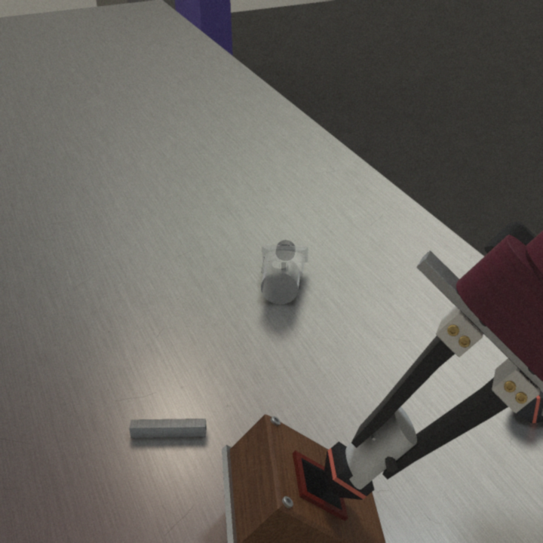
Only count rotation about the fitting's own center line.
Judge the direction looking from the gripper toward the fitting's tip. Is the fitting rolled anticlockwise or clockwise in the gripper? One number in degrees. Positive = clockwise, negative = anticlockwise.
-26
